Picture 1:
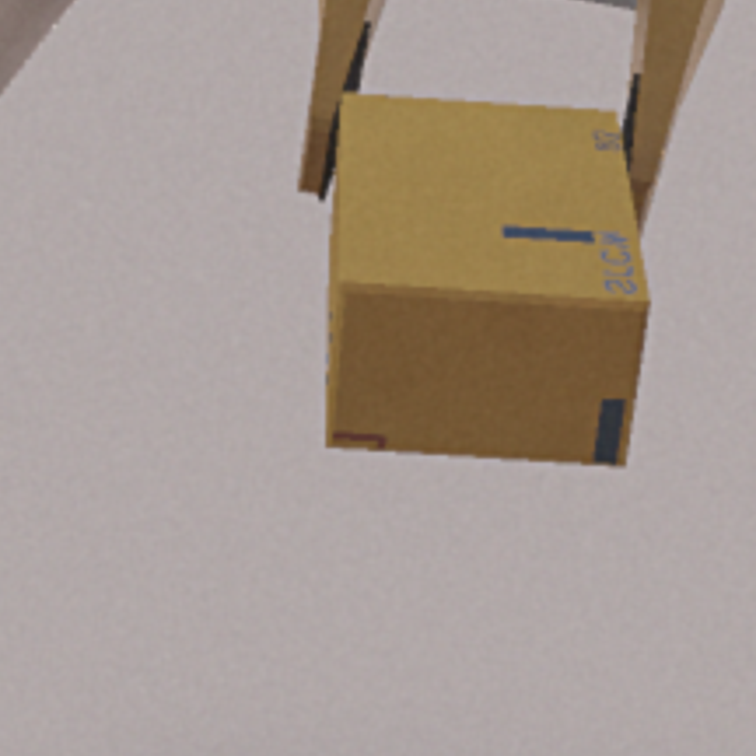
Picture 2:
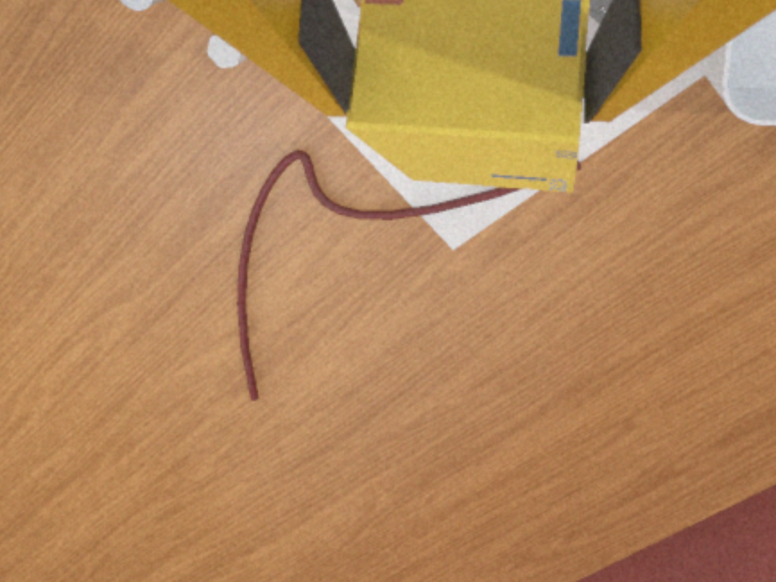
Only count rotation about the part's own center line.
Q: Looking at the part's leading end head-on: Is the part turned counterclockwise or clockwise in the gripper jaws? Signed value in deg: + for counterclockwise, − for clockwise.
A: 4

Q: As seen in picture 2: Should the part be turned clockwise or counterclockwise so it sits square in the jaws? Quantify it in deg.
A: 4° counterclockwise

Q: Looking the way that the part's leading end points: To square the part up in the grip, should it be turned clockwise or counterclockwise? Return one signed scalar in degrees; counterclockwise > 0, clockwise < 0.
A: 4
